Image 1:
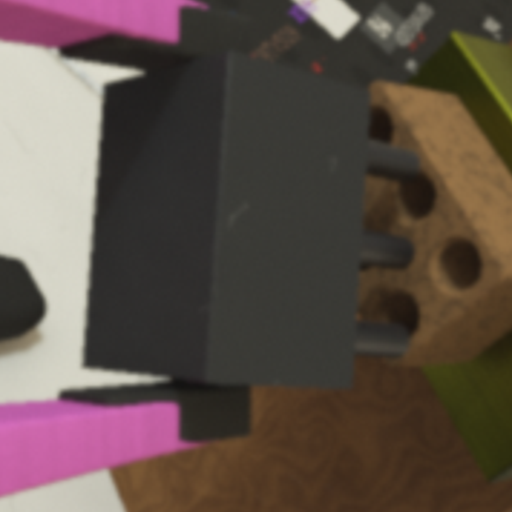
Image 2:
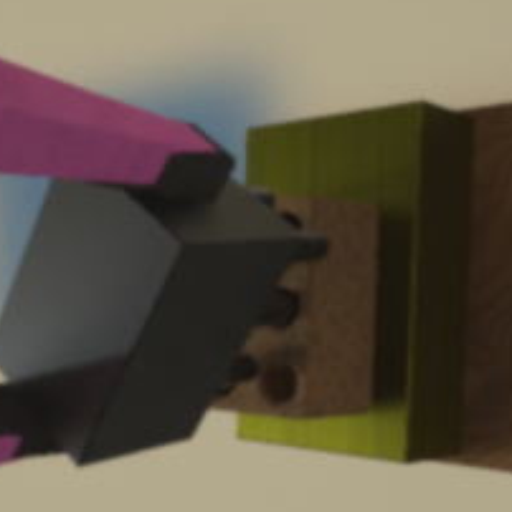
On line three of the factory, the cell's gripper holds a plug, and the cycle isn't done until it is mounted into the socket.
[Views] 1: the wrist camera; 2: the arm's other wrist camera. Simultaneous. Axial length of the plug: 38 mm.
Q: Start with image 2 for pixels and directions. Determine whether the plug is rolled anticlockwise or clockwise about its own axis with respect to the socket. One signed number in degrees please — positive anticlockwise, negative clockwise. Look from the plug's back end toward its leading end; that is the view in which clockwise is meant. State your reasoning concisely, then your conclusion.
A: Across its leading end, its midline runs from (219, 352) to (294, 214)
Matched to the socket, that would run from (257, 370) to (251, 200)
So it's rolled about 36° clockwise
Final answer: -36
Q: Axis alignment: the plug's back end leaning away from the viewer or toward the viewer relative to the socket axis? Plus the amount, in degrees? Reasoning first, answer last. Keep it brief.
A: If it were straight, the plug would be seen about 38° from end-on
It's seen about 39° from end-on
Its back end leans 39 - 38 = 1° away from the viewer, so its leading end points toward the viewer
Final answer: 1° away
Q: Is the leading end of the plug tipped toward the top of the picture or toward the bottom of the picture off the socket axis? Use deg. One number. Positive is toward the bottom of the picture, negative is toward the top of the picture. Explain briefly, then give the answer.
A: Leading end at (254, 286)
30 mm back along its center line: (117, 301)
If it were straight, that would be at (118, 277)
The difference has a component of 23.4 px toward the bottom of the picture
At about 7.19 px/mm, that's 23.4 / 7.19 = 3.3 mm
Its back end leans asin(3.3 / 30) = 6° that way, so its leading end points toward the top of the picture
Final answer: -6
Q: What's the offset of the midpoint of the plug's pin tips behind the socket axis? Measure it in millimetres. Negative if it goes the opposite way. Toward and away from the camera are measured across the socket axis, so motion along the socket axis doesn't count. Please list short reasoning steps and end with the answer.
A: Image 2: leading end at (254, 286), socket at (250, 306)
Image 1: leading end at (367, 254), socket at (383, 223)
Let g be the gap along the axis, d the offset away from image 2's camera, and s the offset downward in image 2
s ≈ -3.4 mm
In image 2 it looks -0.5 mm out along the axis: 0.62 g + 0.78 d + 0.01 s = -0.5
In image 1 it looks 1.9 mm out along the axis: 0.61 g - 0.62 d + 0.5 s = 1.9
Solving: g = 2.9 mm, d = -2.9 mm
Final answer: -2.9
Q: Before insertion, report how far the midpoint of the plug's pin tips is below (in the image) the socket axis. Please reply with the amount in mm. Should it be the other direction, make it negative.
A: -3.4
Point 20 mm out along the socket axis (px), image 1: (288, 218)
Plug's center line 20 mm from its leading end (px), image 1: (263, 238)
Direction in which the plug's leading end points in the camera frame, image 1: [0.78, 0.09, 0.62]
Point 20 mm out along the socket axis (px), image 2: (166, 303)
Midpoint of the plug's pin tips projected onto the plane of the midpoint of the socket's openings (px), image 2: (266, 287)
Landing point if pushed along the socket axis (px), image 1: (380, 254)
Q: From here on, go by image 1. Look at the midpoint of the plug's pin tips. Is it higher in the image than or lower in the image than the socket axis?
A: Lower
